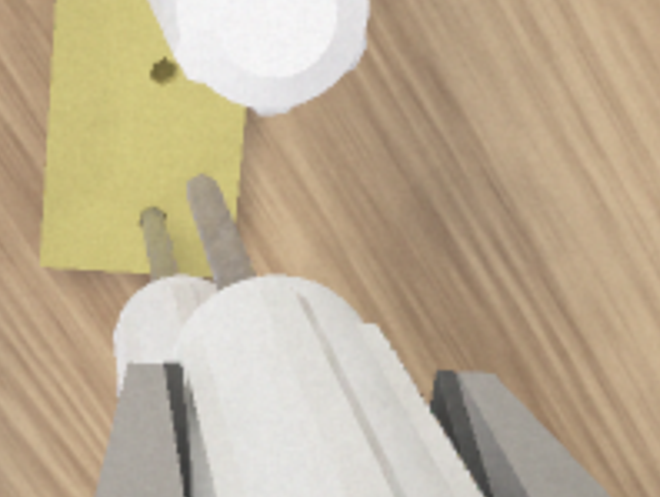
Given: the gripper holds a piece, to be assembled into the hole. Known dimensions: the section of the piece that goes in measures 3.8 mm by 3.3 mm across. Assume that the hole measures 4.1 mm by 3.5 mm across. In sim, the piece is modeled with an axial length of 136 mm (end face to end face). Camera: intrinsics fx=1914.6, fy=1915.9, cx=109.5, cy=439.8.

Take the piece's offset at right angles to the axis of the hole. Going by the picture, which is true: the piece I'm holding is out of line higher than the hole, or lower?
lower
